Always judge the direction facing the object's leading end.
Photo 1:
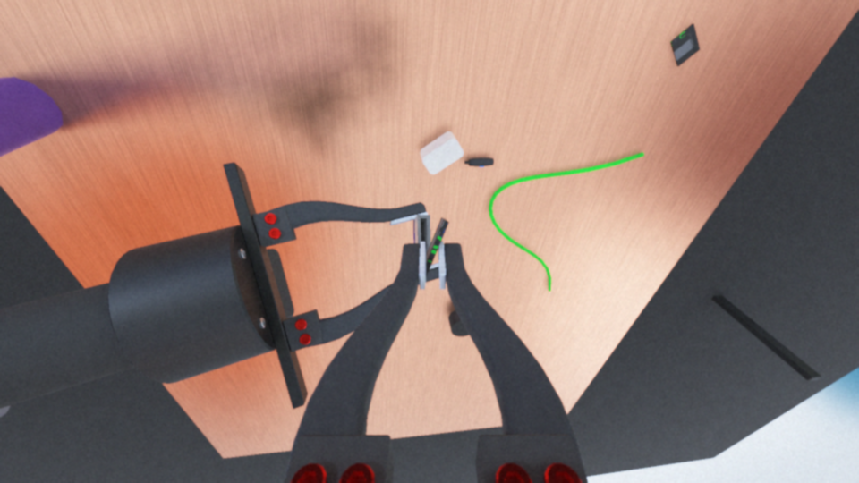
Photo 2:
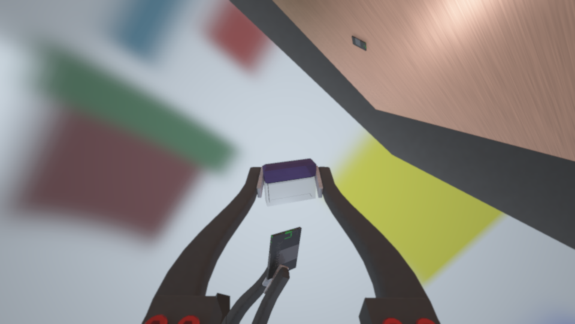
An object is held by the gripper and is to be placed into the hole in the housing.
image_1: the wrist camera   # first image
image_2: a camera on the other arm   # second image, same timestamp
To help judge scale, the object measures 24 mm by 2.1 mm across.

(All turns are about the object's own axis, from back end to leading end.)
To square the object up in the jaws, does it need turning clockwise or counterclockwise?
clockwise
